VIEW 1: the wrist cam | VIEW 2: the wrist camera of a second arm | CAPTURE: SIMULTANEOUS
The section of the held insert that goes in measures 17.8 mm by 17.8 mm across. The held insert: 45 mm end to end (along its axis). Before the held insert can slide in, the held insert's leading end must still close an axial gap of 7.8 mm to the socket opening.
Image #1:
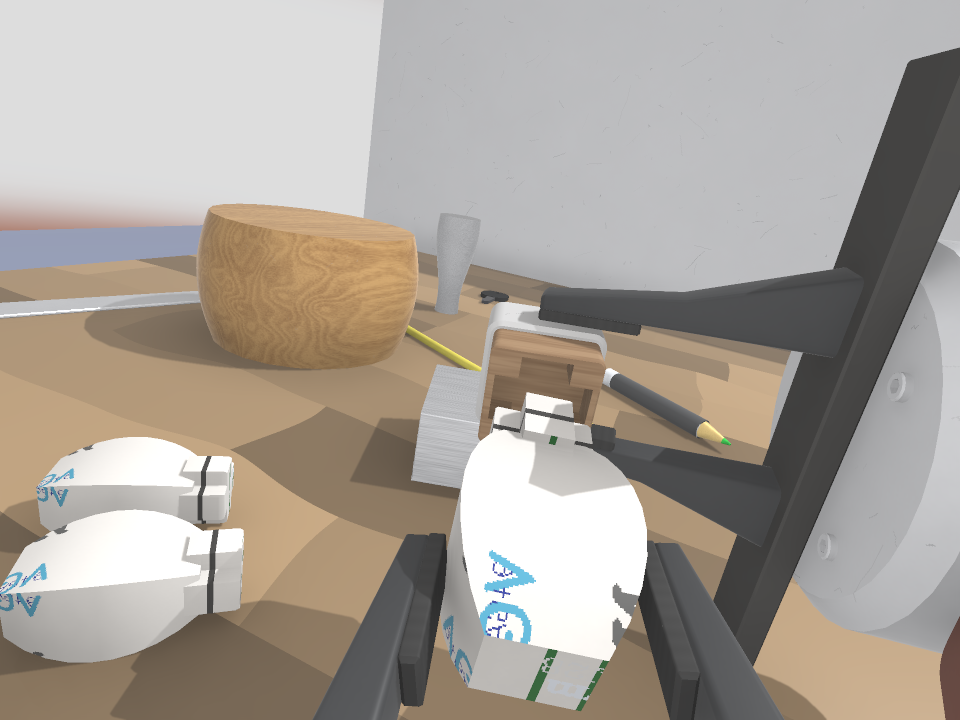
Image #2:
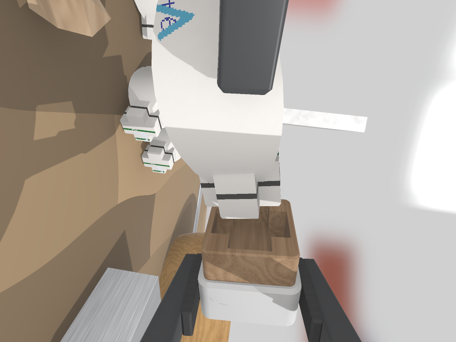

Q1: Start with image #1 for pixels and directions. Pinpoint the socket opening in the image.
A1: (539, 404)
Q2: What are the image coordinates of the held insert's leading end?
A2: (537, 432)
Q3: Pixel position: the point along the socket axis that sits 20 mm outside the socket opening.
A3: (541, 462)
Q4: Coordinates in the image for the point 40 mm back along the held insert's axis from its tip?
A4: (535, 632)
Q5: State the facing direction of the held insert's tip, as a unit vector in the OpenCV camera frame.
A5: [0.11, -0.51, 0.85]
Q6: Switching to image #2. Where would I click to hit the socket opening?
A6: (250, 221)
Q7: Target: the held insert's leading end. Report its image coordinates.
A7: (244, 196)
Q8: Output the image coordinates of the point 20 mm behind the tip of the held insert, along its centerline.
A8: (234, 118)
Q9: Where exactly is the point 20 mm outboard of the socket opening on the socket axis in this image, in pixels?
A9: (252, 152)
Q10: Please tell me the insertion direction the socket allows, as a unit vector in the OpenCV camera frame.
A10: [0.02, 0.88, 0.48]
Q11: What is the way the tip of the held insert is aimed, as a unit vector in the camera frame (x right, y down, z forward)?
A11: [0.14, 0.87, 0.46]
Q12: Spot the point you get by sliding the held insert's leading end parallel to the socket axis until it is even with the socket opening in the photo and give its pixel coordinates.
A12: (243, 221)
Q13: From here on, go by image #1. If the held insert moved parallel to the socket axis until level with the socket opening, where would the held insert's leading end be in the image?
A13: (537, 412)
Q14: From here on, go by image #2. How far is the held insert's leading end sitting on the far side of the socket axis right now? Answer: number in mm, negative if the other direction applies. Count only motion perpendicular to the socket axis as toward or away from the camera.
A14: 0.1
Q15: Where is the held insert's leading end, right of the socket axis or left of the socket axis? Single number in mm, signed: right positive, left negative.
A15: -1.8
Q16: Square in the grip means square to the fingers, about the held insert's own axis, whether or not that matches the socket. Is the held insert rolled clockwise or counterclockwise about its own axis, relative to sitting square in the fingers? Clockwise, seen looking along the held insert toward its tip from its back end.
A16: Clockwise
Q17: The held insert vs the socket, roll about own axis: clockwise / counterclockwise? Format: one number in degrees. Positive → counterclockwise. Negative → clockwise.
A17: -4
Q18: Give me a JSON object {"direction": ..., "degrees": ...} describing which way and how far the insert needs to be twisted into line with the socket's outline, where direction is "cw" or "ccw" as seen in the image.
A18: {"direction": "ccw", "degrees": 4}
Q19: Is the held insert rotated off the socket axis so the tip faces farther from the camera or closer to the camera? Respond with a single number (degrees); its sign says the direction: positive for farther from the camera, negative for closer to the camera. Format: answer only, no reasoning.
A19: 0
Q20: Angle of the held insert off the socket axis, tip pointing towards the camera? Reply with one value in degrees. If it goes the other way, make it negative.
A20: 0
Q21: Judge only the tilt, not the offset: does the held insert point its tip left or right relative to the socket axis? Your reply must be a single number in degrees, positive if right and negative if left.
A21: 7
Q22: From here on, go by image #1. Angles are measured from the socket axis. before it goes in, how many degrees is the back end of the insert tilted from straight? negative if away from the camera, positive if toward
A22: -7°
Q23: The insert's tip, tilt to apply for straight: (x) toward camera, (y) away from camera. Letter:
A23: y
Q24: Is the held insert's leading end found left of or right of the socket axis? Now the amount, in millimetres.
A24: Left, 0.4 mm
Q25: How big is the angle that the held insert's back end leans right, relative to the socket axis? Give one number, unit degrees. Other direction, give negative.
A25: -1
